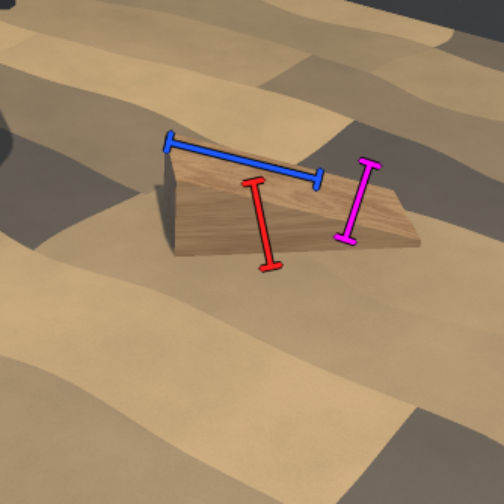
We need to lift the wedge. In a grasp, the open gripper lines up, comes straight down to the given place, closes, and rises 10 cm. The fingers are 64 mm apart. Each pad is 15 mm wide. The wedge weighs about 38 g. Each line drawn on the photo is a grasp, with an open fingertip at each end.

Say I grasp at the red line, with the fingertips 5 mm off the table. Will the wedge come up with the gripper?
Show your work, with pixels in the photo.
Open fingertips: (253, 181) and (270, 266)
Way in: clear.
The fingers overlap it by 19 mm from their tips.
Width at the pads: 39 mm
Once gripped, the pads press on it head-on.
Weight: about 38 g
Center of mass: (257, 202), 1 mm horizontally from the middle of where it's gripped
The pads can hold that.
Answer: Yes.
